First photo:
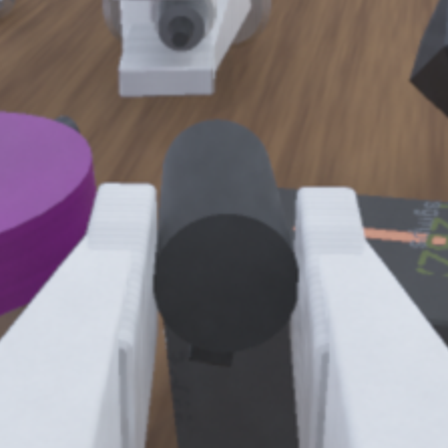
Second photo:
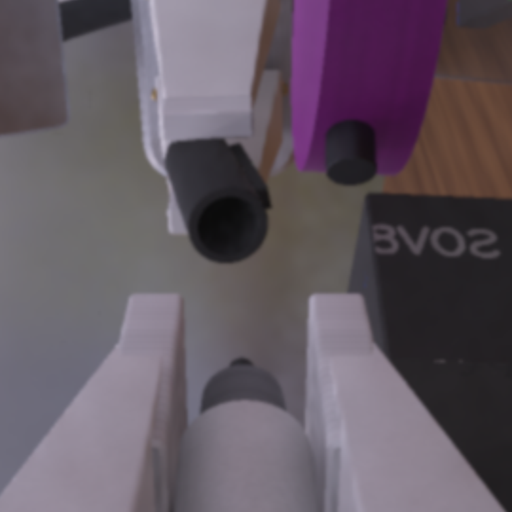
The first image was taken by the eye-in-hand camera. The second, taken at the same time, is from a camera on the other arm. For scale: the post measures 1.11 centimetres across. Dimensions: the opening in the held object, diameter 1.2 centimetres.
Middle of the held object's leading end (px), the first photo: (216, 172)
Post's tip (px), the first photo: (179, 39)
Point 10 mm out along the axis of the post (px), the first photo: (178, 55)
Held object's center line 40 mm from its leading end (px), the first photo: (225, 274)
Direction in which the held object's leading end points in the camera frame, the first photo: [-0.02, -0.28, 0.96]
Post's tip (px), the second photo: (241, 368)
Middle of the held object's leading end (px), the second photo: (228, 226)
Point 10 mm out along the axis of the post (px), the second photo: (240, 331)
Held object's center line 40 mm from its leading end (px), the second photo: (200, 164)
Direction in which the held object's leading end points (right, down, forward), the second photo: [0.18, 0.42, -0.89]
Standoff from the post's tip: 66 mm
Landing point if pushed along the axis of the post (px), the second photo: (232, 418)
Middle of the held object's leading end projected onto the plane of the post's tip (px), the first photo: (217, 32)

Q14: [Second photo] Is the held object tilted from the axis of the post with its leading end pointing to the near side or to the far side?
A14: Near side

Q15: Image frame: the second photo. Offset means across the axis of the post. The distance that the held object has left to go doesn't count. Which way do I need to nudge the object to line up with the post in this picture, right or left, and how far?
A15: Right, 1 mm

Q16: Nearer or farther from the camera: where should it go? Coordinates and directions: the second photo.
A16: nearer

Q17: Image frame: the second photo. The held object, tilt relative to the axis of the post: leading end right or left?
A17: Right

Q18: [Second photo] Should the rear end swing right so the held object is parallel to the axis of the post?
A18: Yes

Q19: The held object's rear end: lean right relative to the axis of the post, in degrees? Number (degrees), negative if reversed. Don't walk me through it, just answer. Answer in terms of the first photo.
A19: 1
